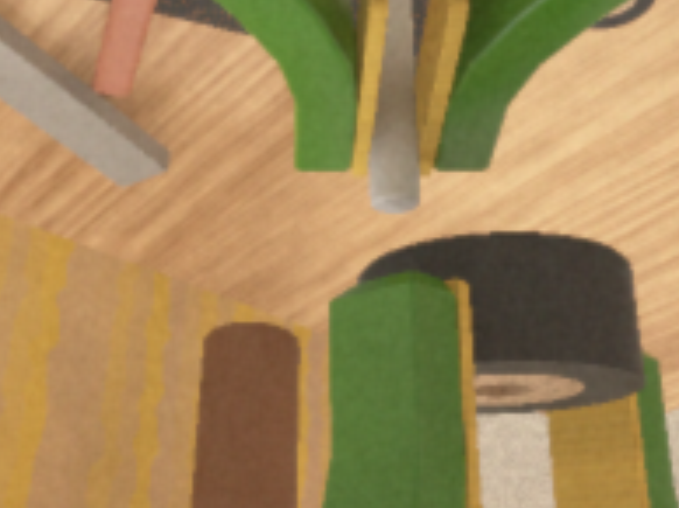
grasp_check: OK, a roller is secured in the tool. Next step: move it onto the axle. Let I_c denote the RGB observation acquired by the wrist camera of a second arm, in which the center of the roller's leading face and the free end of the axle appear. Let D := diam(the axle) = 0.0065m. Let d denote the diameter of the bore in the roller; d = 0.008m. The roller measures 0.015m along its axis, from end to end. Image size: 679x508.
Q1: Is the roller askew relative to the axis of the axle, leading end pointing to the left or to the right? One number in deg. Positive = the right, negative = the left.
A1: 0
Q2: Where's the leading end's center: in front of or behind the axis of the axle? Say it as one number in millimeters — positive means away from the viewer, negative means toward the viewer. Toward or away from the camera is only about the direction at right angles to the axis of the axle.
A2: -2.3
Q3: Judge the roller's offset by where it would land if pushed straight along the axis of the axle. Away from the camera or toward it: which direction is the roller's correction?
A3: Away from the camera.
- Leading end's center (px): (491, 271)
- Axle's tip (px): (395, 206)
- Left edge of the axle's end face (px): (374, 207)
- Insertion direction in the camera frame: [0.00, -0.92, 0.38]
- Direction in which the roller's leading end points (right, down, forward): [0.00, -0.92, 0.38]
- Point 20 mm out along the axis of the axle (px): (401, 360)
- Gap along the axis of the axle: 9.9 mm
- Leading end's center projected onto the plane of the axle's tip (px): (486, 196)
